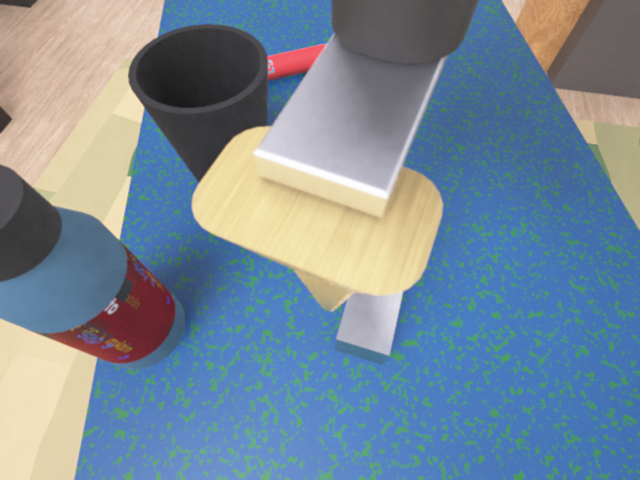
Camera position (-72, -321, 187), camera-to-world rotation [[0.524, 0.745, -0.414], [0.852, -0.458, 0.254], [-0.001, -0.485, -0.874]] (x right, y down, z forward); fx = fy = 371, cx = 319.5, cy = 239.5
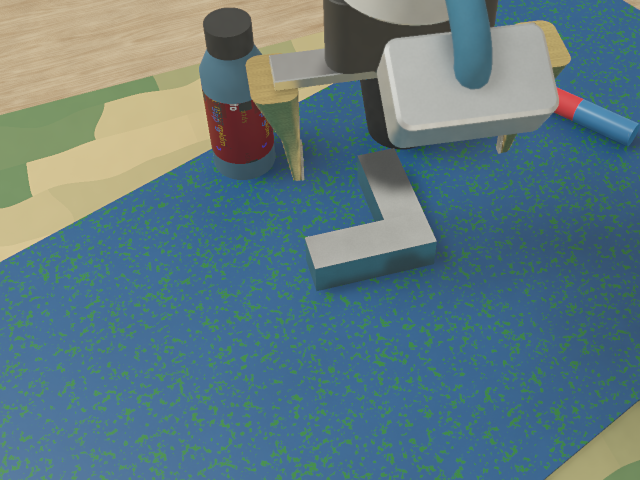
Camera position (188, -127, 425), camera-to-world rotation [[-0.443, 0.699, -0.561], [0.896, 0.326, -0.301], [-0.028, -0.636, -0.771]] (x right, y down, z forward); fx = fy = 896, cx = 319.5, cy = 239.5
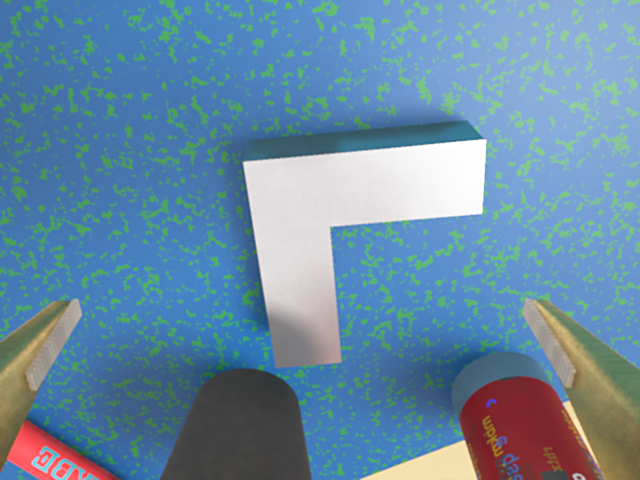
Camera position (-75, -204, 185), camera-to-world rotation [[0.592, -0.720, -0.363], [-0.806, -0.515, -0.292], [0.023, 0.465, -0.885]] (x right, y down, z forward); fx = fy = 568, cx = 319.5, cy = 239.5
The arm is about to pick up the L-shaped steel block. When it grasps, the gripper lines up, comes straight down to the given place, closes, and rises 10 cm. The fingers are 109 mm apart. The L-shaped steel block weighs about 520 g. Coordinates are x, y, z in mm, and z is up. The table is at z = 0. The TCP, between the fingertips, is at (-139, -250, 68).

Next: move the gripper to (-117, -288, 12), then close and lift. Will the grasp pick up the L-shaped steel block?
No.
